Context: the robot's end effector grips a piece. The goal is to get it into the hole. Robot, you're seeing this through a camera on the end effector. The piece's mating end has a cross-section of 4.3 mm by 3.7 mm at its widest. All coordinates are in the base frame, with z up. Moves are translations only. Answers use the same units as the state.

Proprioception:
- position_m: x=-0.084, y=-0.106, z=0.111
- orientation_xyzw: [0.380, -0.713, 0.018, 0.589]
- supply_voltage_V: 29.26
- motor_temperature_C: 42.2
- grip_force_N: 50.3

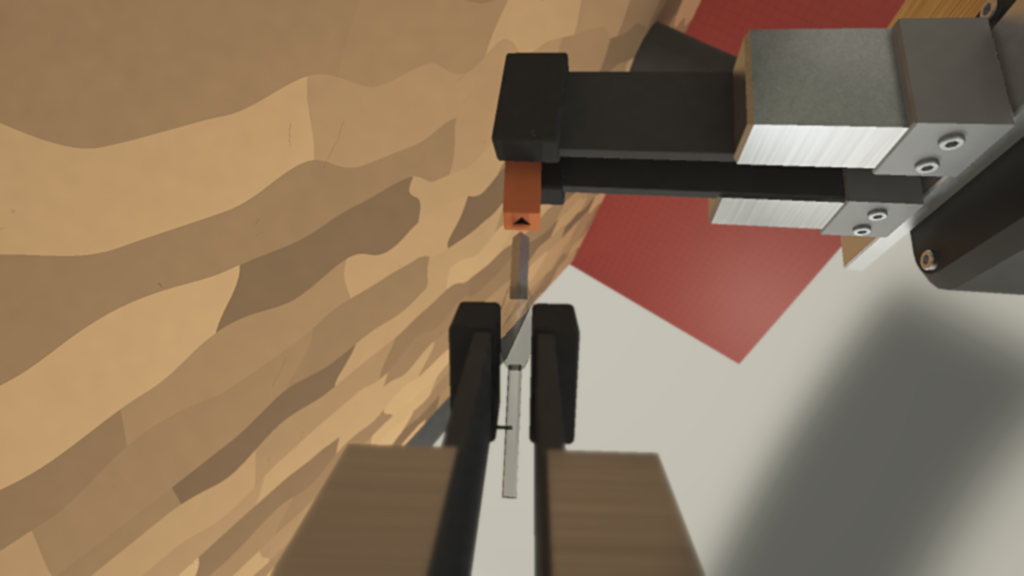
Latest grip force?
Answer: 50.3 N

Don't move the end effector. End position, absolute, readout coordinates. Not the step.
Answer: x=-0.084, y=-0.106, z=0.111
